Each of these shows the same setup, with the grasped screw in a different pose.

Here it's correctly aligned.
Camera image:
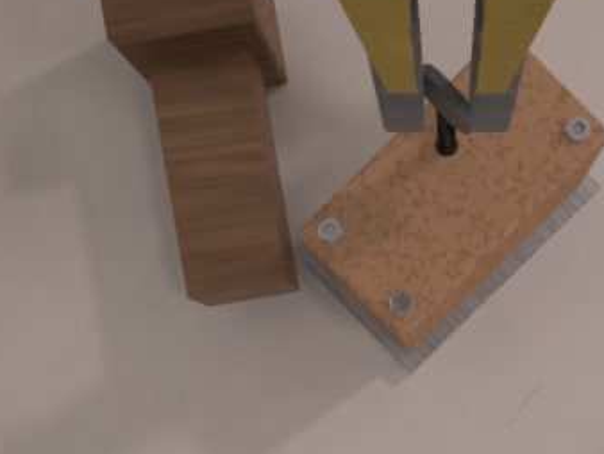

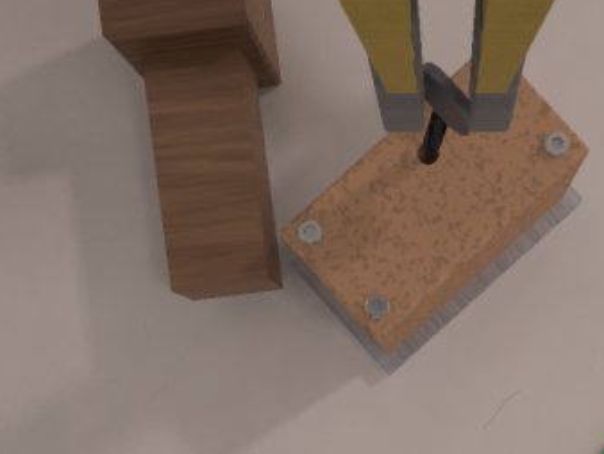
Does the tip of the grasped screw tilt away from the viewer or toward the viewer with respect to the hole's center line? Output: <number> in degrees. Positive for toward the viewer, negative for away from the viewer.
-1

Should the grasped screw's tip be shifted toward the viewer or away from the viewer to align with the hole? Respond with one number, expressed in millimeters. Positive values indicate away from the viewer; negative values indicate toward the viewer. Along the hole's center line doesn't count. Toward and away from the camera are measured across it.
-0.6
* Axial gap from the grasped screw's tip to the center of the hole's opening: 3.9 mm

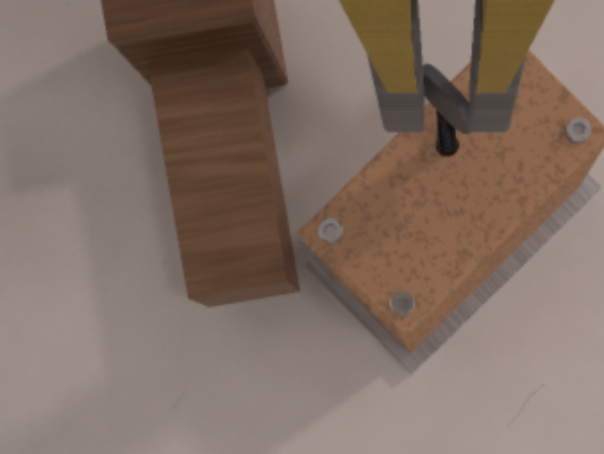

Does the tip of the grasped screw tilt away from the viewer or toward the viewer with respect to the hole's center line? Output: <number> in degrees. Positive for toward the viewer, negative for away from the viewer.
0

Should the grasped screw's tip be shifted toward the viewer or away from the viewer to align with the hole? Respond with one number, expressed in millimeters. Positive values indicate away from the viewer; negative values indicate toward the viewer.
-0.1
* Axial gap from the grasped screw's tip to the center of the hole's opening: 0.2 mm

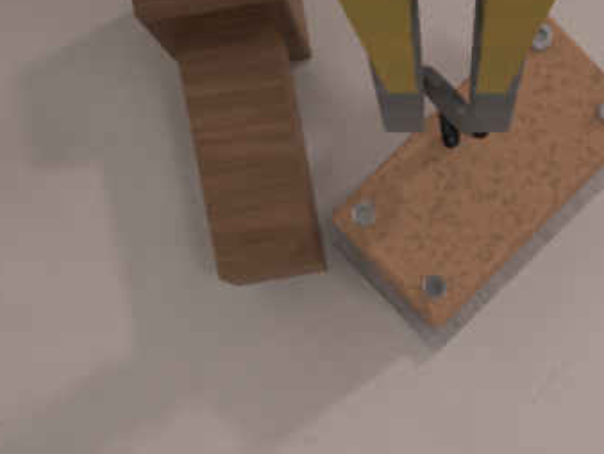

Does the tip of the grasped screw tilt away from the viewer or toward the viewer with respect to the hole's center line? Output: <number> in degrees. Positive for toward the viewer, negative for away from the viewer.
0

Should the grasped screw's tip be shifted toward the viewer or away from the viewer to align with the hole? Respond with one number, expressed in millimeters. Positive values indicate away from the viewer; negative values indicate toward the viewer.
3.3
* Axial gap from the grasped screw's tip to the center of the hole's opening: 0.2 mm

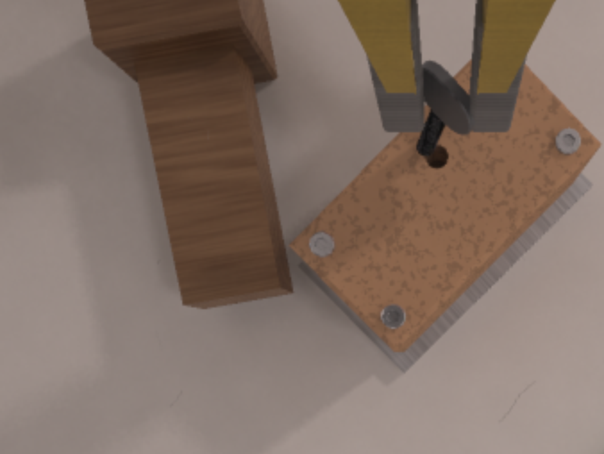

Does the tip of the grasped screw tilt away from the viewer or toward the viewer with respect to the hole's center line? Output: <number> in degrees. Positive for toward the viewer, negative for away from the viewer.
6

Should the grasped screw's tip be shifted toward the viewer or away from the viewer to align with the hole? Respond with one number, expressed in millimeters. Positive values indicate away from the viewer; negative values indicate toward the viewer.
-1.9
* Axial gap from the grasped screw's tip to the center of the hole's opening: 0.6 mm

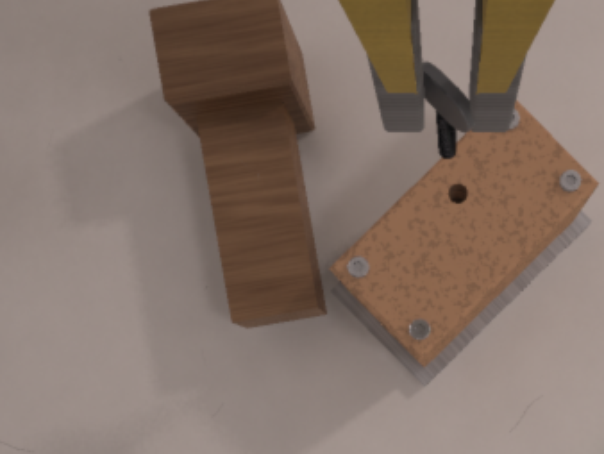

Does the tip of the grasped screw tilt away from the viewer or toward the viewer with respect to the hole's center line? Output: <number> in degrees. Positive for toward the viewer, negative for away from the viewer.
5

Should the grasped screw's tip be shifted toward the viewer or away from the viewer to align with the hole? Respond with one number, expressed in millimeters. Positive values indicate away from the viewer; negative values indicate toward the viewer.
-1.4
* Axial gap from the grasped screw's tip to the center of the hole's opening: 25.6 mm

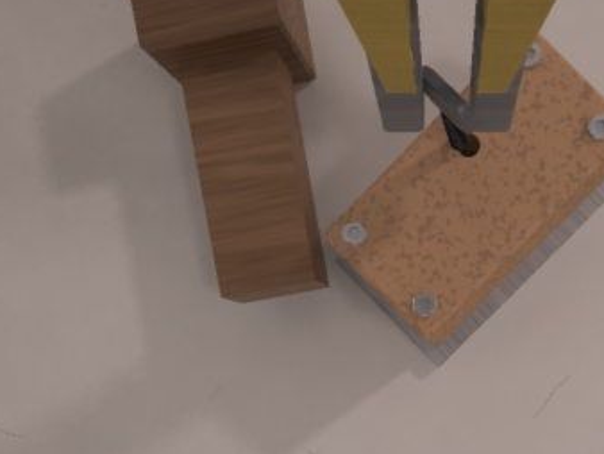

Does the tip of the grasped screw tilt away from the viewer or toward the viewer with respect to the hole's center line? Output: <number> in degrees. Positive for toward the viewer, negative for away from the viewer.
1

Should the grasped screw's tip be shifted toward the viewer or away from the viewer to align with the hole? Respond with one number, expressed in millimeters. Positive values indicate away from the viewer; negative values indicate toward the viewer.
-0.7
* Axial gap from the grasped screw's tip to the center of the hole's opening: 1.1 mm

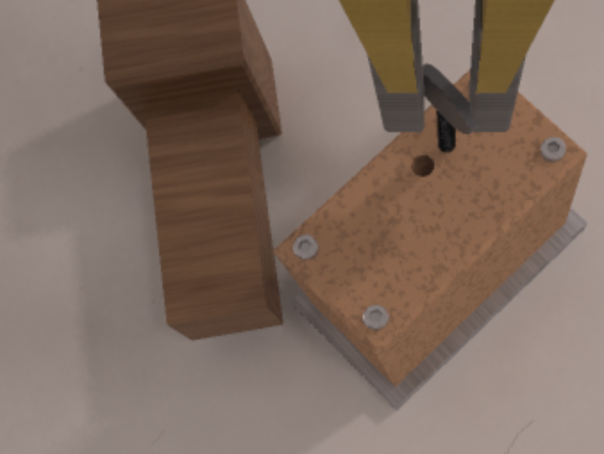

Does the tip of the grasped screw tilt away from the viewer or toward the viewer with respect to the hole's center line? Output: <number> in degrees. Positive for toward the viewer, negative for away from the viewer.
-9

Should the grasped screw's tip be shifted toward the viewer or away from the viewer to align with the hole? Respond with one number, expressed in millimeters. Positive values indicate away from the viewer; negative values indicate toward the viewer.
-3.2
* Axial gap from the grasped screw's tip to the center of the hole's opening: 2.1 mm
